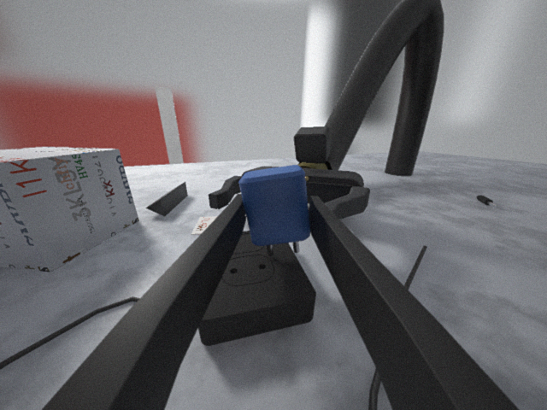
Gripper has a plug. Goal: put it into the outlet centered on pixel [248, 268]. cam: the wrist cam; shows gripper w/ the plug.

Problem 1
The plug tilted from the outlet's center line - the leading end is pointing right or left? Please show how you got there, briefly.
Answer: Leading end at [283, 253]
50 mm back along its center line: [273, 187]
If it were straight, that would be at [286, 187]
The difference has a component of 12.6 px left
At about 1.58 px/mm, that's 12.6 / 1.58 = 8.0 mm
Its top leans asin(8.0 / 50) = 9° that way, so its leading end points right
So: Right
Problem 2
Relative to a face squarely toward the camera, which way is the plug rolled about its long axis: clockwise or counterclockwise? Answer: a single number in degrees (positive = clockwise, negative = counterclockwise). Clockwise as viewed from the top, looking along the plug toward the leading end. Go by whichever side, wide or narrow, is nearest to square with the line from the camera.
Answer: 3
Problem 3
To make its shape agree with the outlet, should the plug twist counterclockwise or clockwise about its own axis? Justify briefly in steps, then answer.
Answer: Across its leading end, its midline runs from [268, 255] to [299, 251]
Matched to the outlet, that would run from [268, 257] to [298, 249]
So it's rolled about 14° clockwise
So: Counterclockwise
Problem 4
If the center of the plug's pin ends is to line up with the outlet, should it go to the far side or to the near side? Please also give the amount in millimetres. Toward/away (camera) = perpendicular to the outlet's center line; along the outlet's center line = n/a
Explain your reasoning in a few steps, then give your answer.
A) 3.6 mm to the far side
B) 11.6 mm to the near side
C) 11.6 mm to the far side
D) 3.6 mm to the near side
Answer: Leading end at [283, 253], outlet at [248, 268]
Gap along the axis ≈ 3.8 mm
Pushed straight in, it lands at [283, 257]
Its miss has a component of 10.9 px to the far side
Scale that way ≈ 0.94 px/mm
Offset = 10.9 / 0.94 = 11.6 mm
So: B
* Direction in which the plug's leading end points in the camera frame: [0.15, 0.92, 0.35]
